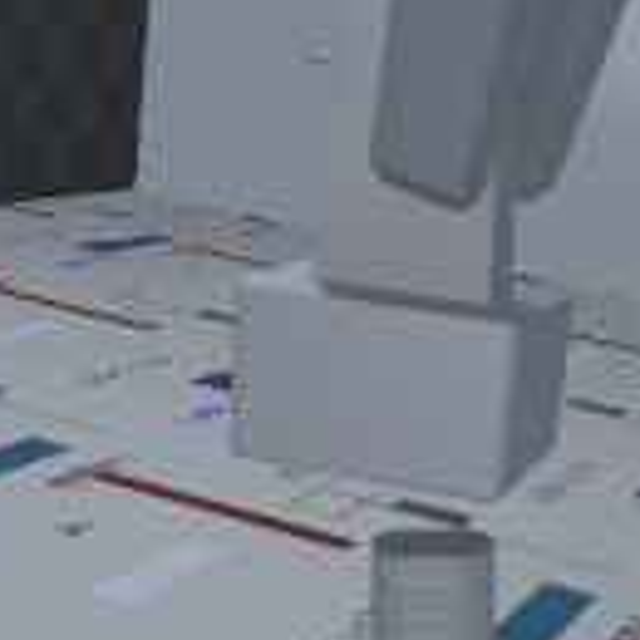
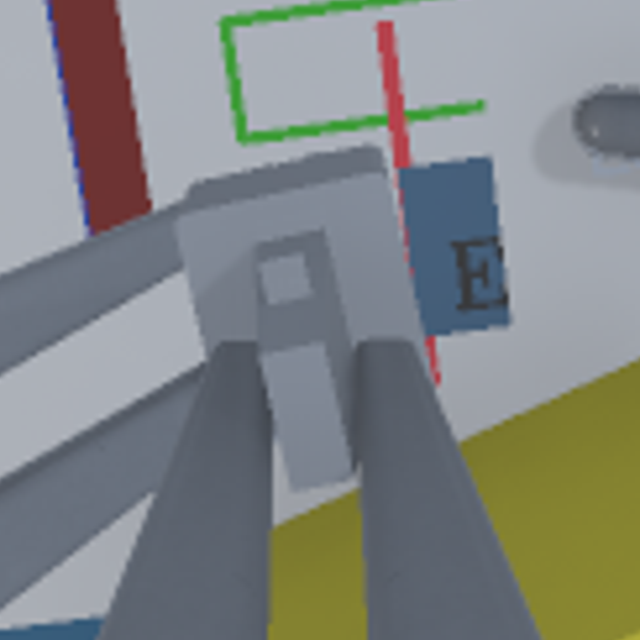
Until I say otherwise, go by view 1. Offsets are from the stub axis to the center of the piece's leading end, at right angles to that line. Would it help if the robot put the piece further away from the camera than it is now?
No
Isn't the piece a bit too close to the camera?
No
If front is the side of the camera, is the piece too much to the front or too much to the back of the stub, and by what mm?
Too much to the back, 3.1 mm.
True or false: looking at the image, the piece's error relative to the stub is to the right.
False
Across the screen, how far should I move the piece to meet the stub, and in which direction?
2.3 mm to the right
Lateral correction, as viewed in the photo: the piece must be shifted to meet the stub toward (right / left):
Right
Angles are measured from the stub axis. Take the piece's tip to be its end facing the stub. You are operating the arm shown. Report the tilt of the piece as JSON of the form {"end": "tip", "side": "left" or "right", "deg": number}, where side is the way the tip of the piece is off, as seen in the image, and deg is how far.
{"end": "tip", "side": "left", "deg": 5}
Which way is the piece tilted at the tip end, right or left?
Left
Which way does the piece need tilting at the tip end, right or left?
Right
